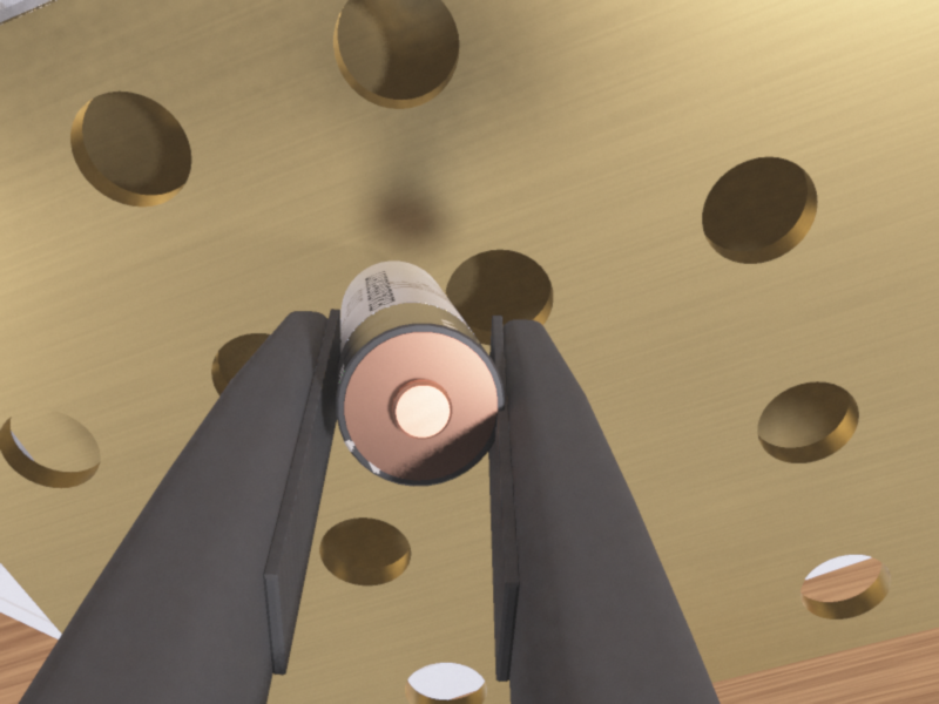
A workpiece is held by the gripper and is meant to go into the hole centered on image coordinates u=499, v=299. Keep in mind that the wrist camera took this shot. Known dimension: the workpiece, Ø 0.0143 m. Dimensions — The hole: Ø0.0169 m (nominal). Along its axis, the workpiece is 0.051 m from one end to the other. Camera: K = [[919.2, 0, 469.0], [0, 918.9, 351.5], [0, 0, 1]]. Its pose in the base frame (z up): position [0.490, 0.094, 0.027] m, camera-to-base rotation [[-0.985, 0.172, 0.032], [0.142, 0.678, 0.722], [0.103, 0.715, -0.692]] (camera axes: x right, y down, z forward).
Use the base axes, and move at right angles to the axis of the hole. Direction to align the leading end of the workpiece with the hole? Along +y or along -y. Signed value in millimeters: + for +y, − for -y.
7.9
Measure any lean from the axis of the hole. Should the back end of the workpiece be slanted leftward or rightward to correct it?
It should be slanted leftward.
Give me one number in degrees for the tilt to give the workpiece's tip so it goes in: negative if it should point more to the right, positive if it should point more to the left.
-6°
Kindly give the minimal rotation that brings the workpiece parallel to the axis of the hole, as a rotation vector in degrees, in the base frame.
[-18, 10, 4]
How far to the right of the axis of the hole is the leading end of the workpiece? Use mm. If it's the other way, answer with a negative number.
-15.2
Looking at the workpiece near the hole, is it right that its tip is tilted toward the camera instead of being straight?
No
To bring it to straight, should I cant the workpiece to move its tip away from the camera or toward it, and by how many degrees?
Tip toward the camera, 19°
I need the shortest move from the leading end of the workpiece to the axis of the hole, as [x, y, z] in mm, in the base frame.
[-13.8, 7.9, 3.0]
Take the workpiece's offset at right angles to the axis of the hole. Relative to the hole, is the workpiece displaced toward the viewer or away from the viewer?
Toward the viewer
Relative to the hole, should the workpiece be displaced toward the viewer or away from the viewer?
Away from the viewer
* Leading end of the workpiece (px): (393, 312)
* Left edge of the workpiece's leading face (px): (341, 312)
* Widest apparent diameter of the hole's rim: 109 px
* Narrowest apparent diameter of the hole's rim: 96 px
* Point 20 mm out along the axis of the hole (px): (503, 367)
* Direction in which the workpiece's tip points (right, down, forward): [-0.13, -0.20, 0.97]
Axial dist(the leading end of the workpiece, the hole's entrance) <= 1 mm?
No
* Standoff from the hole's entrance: 15.5 mm
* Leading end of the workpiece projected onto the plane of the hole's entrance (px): (400, 264)
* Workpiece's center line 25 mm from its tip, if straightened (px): (379, 417)
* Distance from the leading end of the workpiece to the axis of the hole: 16.2 mm
